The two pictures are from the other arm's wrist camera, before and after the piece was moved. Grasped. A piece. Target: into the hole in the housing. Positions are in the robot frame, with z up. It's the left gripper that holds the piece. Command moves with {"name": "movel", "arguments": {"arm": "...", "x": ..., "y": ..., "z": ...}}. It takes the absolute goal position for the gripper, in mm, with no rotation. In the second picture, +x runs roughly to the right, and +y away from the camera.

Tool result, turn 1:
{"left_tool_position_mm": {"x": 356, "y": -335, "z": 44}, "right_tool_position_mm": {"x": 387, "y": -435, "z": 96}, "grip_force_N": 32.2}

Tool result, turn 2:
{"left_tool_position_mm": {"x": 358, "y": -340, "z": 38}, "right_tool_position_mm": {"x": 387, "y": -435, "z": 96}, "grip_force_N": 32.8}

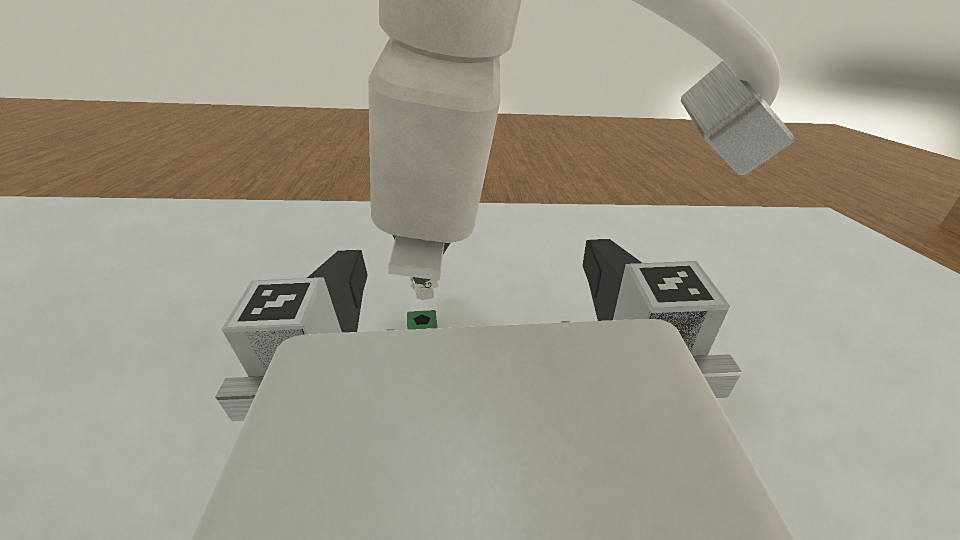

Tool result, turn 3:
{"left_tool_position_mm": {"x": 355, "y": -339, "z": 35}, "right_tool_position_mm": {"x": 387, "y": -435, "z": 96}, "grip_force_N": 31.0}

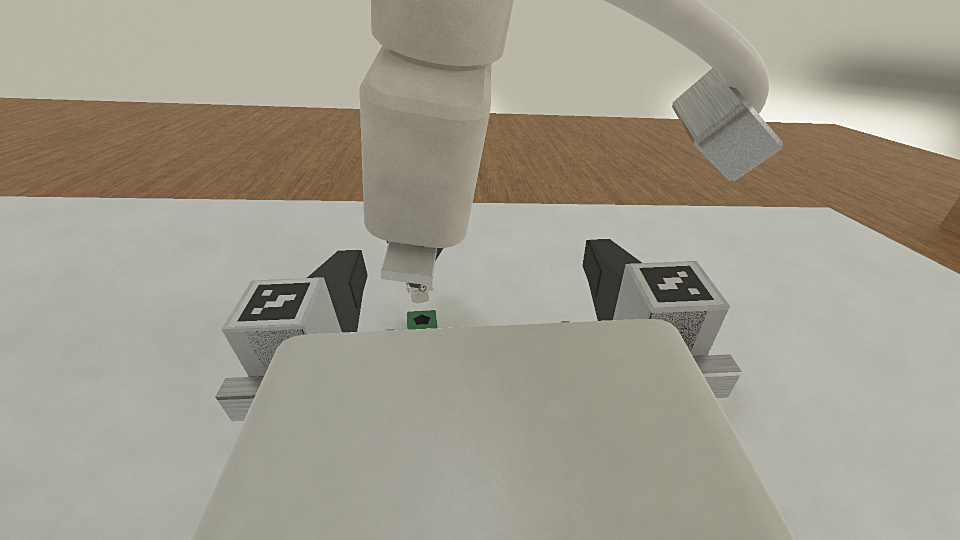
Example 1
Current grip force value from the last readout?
31.0 N

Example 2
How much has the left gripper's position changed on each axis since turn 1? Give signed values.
{"x": -1, "y": -4, "z": -9}
